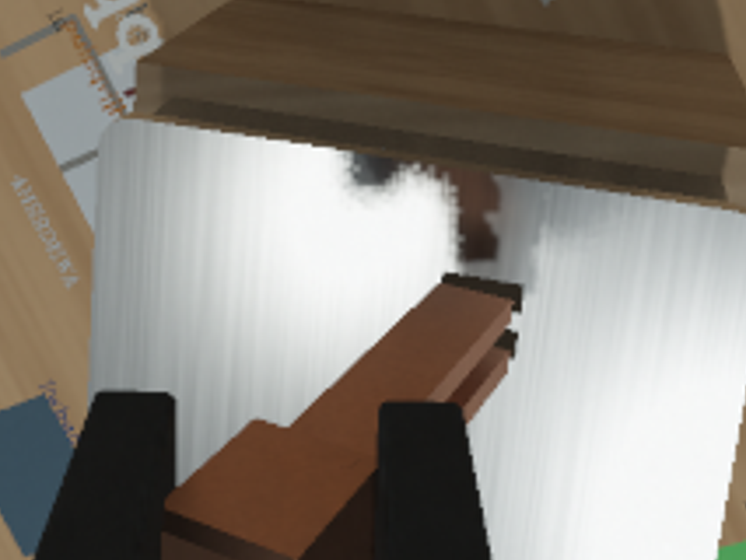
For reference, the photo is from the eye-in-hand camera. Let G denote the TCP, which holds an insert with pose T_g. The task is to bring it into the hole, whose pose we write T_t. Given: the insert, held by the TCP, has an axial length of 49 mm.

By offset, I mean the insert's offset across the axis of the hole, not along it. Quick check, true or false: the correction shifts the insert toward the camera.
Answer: False
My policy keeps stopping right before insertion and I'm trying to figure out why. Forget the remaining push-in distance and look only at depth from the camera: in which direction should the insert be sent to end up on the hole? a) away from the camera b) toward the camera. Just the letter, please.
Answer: a
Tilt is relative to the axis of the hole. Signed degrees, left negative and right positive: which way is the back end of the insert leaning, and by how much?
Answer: -15°
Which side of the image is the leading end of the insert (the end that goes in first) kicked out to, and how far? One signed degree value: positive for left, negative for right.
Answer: -15°
